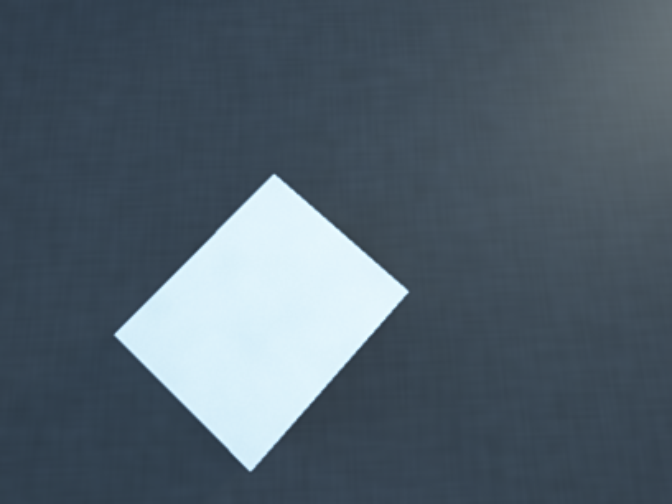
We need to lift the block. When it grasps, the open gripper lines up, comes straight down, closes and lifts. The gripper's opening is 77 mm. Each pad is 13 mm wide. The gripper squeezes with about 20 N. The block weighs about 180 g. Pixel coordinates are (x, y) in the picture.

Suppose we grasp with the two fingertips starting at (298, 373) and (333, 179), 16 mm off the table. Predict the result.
A finger hits the block on the way in.
